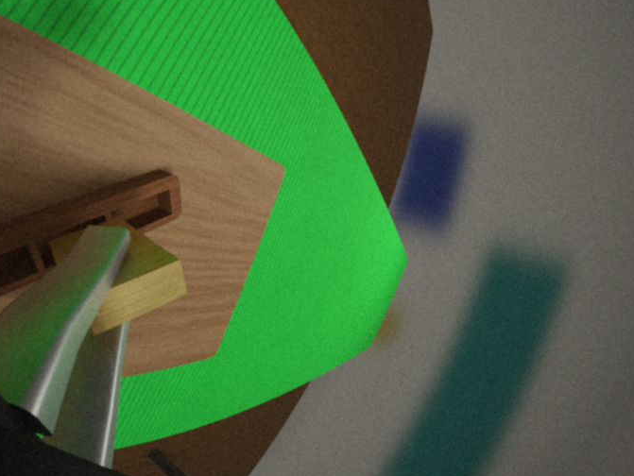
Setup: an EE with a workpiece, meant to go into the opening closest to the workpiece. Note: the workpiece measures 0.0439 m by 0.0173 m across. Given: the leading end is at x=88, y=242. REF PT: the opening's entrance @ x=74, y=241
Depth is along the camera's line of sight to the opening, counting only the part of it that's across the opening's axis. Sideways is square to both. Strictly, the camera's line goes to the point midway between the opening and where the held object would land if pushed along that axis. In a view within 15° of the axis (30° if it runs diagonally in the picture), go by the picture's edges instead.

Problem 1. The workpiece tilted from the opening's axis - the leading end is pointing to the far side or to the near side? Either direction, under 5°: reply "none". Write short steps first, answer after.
If it were straight, the workpiece would be seen about 35° from end-on
It's seen about 24° from end-on
Its tail end leans 35 - 24 = 11° to the near side, so its leading end points to the far side
Final answer: Far side
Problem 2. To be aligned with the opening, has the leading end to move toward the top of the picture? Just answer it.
No
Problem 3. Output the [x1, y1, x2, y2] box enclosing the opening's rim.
[35, 214, 110, 269]
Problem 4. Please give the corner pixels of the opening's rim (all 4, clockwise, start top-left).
x=35, y=241, x=104, y=214, x=110, y=241, x=45, y=269
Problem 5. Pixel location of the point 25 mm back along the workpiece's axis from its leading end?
x=101, y=258
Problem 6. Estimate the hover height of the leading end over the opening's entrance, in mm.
10.9 mm
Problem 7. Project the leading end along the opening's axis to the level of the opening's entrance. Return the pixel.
x=80, y=235
